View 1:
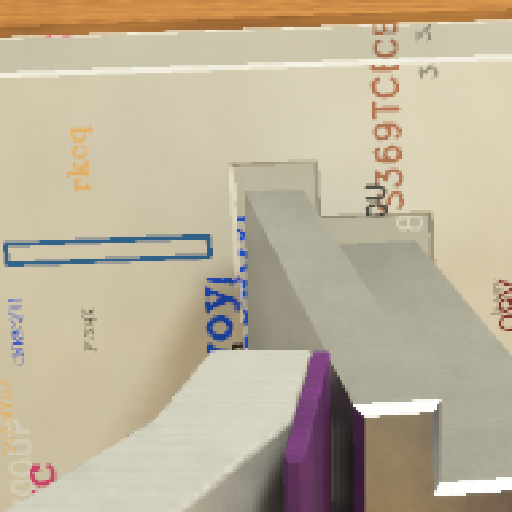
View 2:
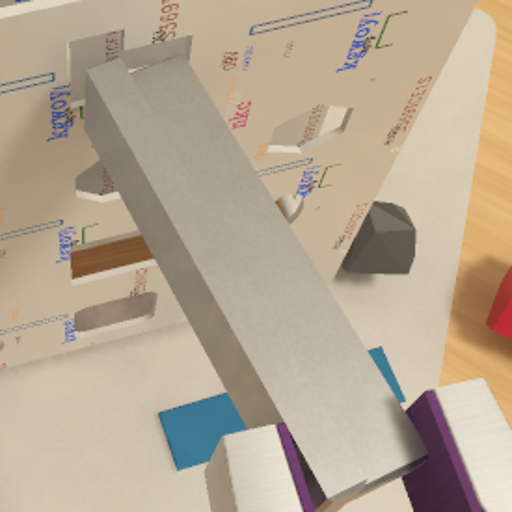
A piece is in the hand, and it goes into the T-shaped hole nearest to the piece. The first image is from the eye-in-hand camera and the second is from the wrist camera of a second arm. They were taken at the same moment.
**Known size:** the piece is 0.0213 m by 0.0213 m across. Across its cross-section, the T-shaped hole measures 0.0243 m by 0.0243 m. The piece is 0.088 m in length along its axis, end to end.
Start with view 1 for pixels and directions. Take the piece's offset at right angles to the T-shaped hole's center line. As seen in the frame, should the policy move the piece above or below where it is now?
Above
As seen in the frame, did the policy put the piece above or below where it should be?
Below
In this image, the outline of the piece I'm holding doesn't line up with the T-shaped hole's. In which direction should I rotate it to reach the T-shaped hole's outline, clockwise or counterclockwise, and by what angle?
Counterclockwise, 2°.
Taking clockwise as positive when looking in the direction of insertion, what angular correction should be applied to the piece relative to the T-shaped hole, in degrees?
-2°
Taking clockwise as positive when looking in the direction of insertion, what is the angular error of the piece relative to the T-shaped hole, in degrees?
2°
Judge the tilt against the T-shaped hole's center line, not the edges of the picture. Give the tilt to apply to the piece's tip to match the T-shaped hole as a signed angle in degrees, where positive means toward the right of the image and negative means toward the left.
+10°
